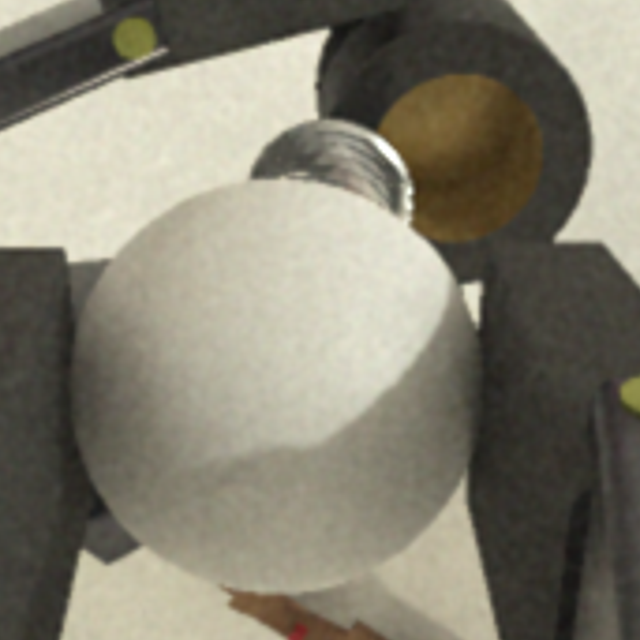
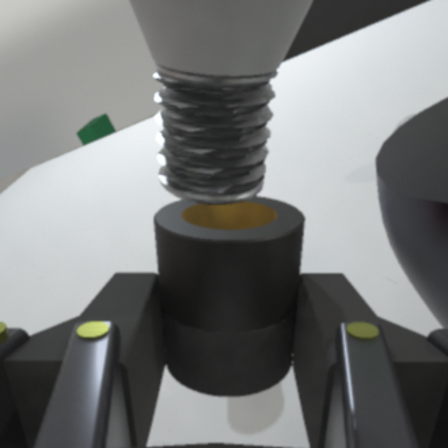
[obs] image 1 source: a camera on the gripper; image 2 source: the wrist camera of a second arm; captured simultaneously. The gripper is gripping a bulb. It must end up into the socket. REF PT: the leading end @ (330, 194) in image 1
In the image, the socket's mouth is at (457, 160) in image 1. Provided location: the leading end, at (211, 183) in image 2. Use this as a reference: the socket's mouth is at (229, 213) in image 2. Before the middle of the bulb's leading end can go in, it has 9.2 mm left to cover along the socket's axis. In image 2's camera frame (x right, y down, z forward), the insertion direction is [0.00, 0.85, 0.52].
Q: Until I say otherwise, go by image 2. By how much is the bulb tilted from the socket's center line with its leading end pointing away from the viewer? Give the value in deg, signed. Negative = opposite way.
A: +9
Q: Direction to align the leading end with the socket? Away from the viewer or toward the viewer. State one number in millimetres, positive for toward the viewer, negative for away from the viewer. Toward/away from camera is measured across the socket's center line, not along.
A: -13.6
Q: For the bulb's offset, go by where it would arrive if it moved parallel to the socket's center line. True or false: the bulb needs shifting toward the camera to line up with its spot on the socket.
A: False
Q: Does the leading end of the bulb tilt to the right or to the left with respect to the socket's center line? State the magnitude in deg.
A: 3° left
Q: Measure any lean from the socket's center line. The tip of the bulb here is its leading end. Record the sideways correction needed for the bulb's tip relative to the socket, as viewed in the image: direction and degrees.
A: Right, 3°
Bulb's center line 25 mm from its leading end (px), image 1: (297, 314)
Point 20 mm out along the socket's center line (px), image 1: (482, 223)
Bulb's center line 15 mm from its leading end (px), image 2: (215, 77)
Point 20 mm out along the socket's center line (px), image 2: (229, 98)
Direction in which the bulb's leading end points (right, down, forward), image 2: [-0.06, 0.76, 0.65]
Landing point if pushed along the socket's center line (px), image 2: (212, 238)
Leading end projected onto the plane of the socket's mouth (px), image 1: (327, 167)
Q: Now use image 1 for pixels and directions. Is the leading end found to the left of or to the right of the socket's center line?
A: Left
